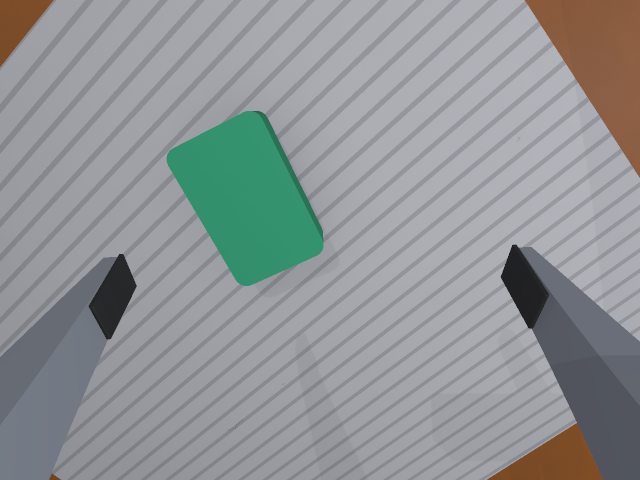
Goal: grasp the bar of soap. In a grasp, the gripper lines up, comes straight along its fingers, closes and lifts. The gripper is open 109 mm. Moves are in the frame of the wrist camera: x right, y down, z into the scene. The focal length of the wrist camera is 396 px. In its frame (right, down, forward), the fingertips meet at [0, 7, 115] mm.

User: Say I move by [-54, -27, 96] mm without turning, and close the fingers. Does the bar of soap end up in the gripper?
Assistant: Yes.

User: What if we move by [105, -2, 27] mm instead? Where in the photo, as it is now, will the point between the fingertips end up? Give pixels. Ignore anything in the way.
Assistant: [611, 256]

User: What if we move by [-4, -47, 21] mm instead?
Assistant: [307, 125]

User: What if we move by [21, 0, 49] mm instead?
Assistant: [369, 257]

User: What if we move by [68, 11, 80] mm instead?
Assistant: [457, 277]
